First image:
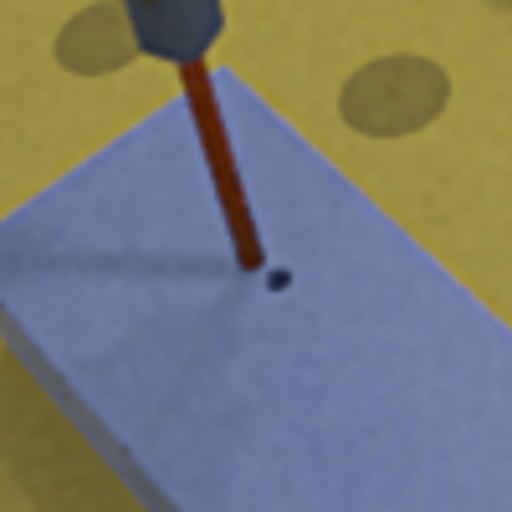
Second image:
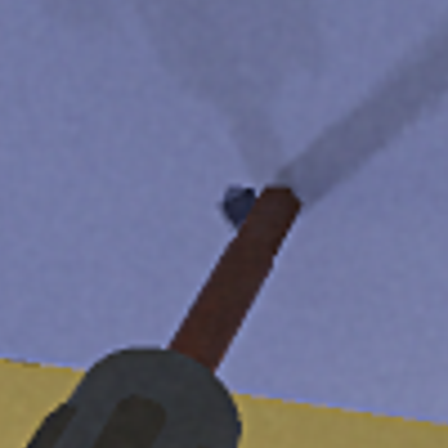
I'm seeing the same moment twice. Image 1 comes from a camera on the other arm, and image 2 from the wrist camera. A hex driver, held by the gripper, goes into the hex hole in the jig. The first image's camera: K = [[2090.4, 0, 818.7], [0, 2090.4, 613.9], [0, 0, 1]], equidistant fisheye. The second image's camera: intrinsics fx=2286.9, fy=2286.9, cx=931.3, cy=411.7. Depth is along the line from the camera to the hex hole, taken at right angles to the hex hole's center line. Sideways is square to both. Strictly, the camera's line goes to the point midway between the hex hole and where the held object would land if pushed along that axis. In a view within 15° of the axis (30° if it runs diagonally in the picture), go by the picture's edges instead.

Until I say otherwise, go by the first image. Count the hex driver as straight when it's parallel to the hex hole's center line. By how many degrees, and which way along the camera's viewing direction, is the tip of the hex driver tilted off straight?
16° toward the camera
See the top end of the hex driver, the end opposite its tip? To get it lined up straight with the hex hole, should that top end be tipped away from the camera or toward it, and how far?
Toward the camera, 16 degrees.
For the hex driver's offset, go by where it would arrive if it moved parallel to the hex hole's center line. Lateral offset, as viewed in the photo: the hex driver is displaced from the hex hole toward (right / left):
Left
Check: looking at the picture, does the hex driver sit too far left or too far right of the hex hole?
Too far left
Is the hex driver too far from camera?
Yes
